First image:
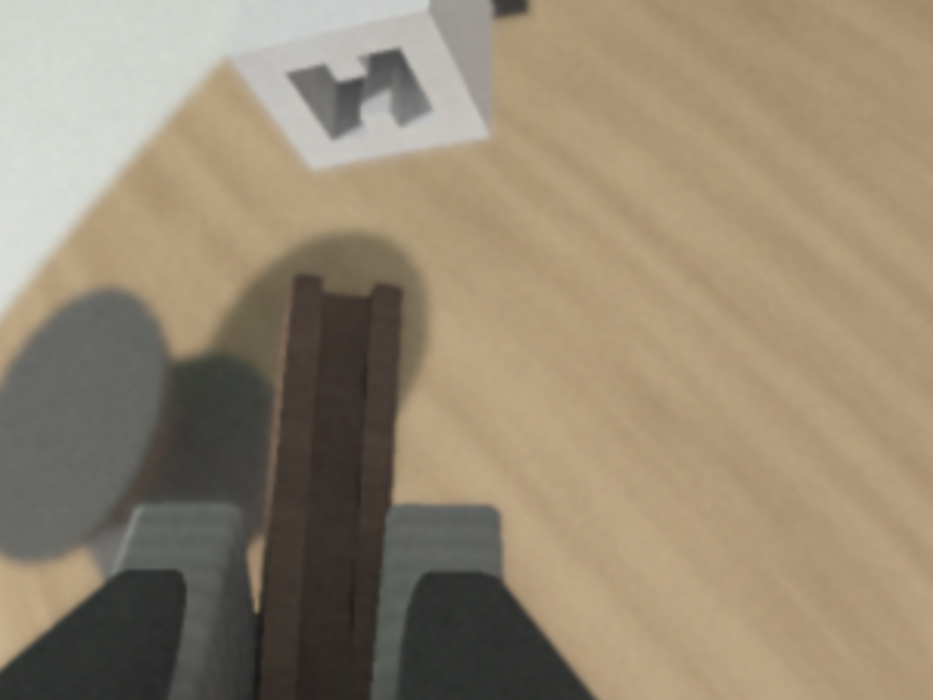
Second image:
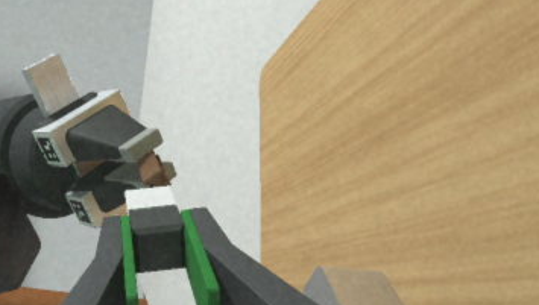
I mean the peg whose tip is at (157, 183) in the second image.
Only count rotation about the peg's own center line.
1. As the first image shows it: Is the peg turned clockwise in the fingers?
yes

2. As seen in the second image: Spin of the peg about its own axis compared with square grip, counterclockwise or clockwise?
counterclockwise

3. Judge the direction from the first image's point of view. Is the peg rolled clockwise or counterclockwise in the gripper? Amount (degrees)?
clockwise, 13.9 deg
